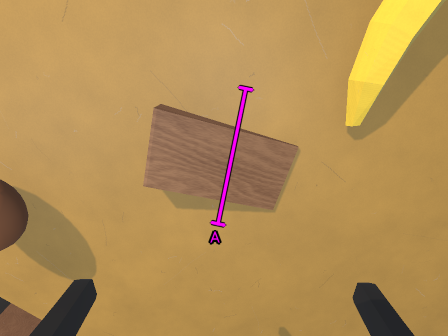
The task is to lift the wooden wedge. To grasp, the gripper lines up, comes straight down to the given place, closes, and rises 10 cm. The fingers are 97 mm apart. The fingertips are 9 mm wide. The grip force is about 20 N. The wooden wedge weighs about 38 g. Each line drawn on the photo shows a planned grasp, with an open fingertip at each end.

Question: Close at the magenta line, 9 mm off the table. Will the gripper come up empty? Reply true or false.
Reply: false
